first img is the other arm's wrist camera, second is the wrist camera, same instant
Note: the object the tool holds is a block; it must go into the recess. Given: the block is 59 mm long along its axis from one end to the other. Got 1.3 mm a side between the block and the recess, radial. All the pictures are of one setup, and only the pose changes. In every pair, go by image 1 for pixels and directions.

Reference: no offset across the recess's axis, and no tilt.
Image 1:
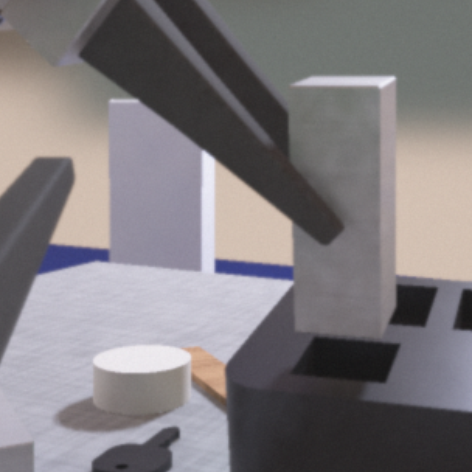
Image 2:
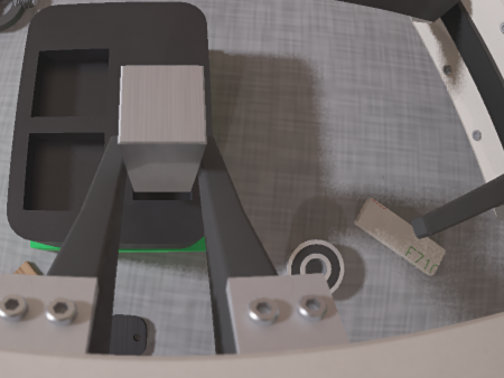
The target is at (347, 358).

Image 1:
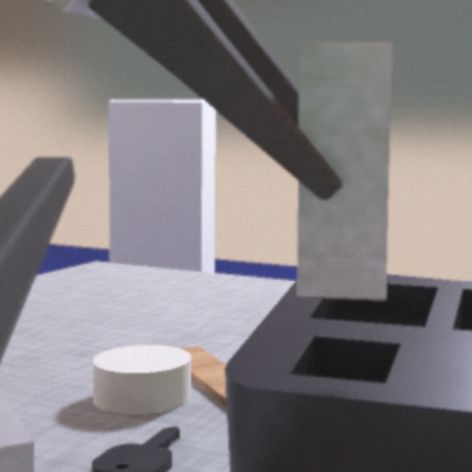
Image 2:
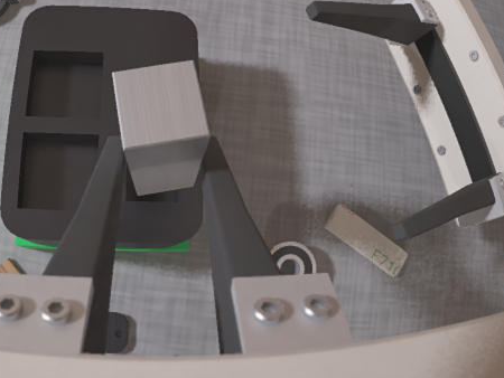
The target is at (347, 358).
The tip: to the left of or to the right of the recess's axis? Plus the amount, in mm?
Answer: left, 1 mm
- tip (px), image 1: (343, 289)
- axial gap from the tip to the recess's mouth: 18 mm

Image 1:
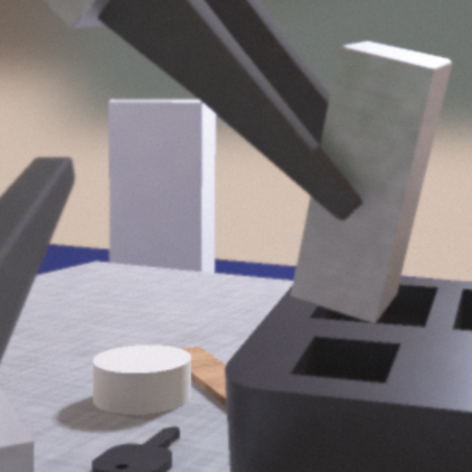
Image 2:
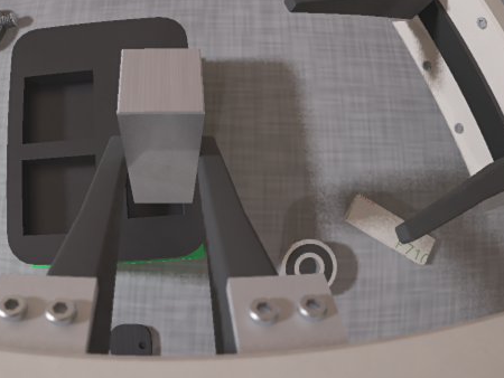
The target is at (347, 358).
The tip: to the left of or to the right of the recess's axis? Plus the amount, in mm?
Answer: 0 mm
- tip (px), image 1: (345, 296)
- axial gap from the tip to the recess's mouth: 18 mm

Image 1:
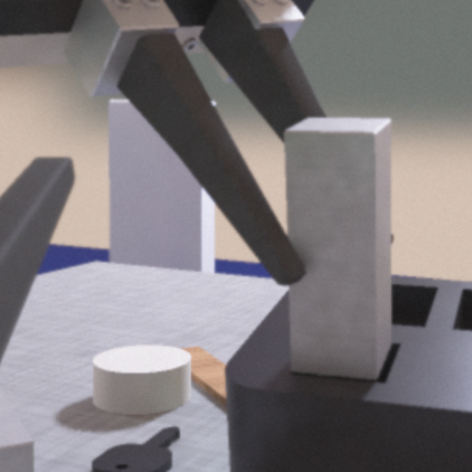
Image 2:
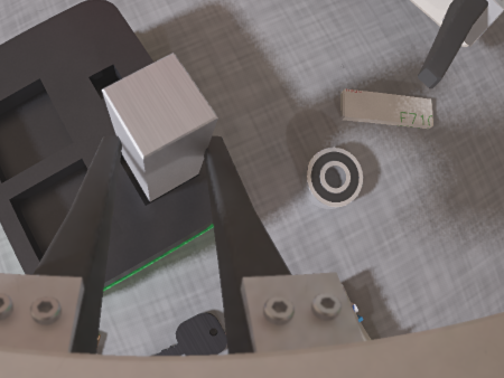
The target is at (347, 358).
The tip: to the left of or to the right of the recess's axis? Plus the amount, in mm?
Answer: left, 1 mm
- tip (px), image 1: (343, 358)
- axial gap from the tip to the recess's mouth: 0 mm

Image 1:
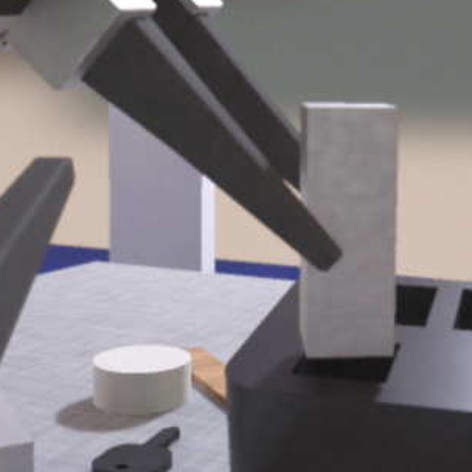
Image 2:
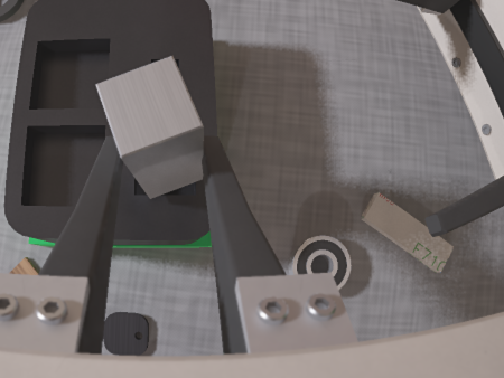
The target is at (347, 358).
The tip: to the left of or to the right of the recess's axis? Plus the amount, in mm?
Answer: left, 1 mm
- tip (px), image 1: (344, 343)
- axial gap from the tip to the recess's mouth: 4 mm

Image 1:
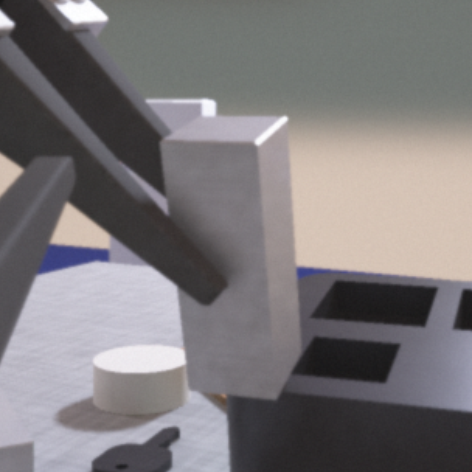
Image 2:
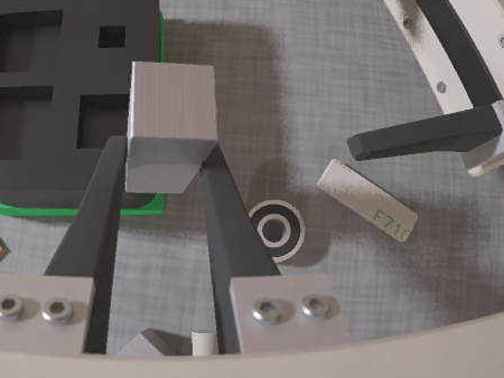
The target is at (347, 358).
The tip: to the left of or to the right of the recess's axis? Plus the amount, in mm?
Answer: left, 24 mm
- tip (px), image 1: (247, 372)
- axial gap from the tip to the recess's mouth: 3 mm
